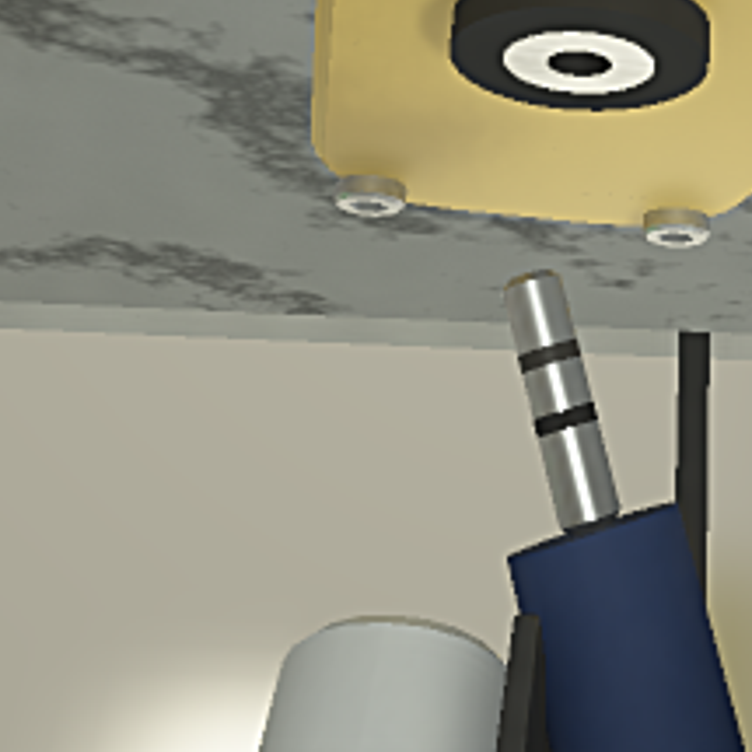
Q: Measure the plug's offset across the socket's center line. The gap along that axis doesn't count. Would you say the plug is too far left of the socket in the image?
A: Yes

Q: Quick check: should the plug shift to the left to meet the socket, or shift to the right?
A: It should shift to the right.

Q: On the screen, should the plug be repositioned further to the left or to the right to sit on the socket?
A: It should be repositioned further to the right.

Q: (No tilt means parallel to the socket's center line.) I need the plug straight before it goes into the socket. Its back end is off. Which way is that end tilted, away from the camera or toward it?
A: Away from the camera.

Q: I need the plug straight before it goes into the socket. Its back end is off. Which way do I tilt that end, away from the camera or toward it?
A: Toward the camera.

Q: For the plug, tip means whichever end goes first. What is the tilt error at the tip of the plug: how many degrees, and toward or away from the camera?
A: 7° toward the camera

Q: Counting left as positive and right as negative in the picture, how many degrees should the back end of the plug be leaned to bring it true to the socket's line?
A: 19°

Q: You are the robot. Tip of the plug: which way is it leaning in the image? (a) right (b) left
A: b
